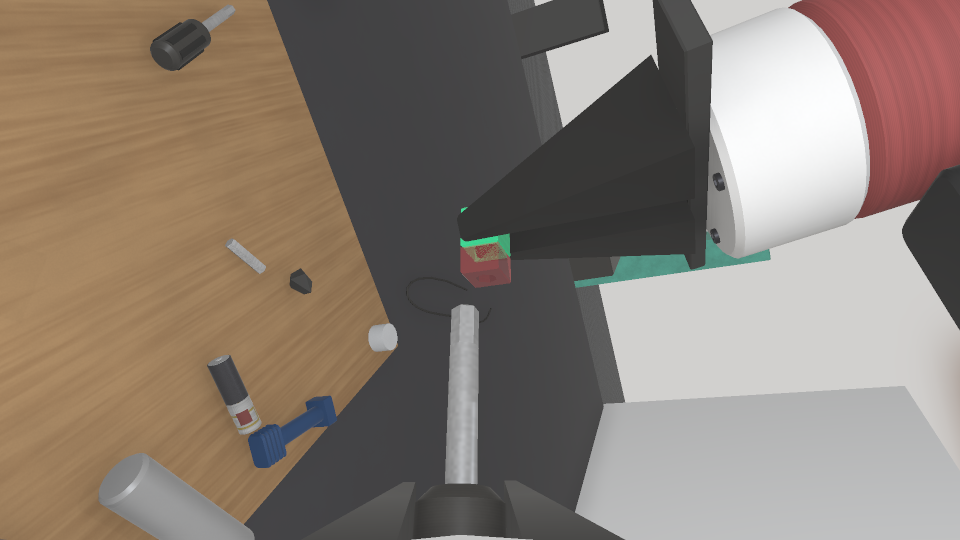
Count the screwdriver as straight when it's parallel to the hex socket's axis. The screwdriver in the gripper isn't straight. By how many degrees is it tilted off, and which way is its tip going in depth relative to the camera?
7.3°, tip away from the camera

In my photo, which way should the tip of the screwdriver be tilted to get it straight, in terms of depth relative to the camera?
Toward the camera

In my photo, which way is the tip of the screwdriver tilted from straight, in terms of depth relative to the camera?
Away from the camera

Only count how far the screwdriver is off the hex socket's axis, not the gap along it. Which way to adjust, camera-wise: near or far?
Far.

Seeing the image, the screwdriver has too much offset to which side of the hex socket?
The left
